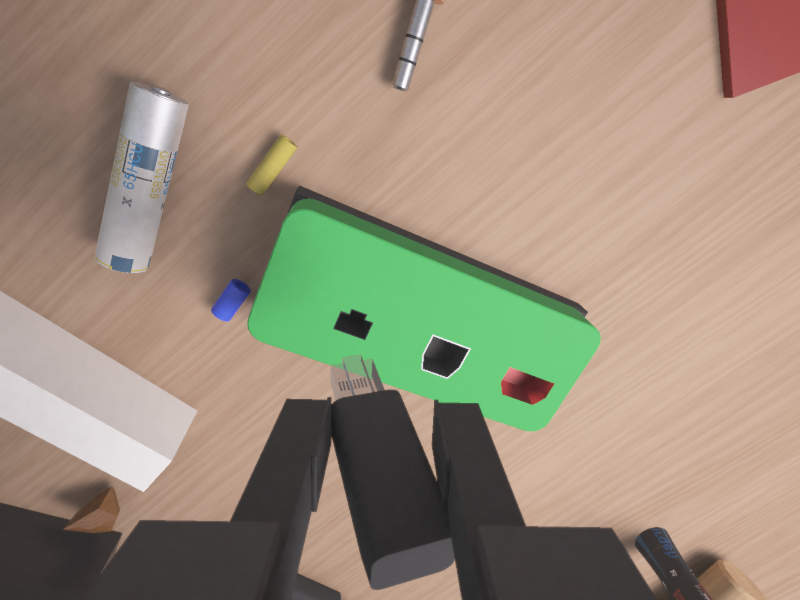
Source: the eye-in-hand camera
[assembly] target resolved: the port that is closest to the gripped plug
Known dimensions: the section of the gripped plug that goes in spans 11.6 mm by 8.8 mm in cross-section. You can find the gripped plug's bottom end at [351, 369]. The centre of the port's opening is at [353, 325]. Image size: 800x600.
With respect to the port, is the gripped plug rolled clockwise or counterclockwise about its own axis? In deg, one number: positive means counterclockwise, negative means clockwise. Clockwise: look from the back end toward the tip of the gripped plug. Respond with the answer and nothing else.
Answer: 22.3
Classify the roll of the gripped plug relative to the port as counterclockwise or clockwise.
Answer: Counterclockwise
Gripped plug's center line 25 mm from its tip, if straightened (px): [350, 427]
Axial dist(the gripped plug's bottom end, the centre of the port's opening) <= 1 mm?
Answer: No
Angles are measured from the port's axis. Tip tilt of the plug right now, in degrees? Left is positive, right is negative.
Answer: +13.5°
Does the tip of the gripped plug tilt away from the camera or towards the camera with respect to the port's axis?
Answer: Towards
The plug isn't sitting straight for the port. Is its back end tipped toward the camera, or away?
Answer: Away
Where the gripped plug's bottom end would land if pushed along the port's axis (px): [352, 302]
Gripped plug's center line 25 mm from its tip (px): [375, 442]
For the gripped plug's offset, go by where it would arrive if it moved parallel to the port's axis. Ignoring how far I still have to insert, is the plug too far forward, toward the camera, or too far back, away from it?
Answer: It's too far forward.
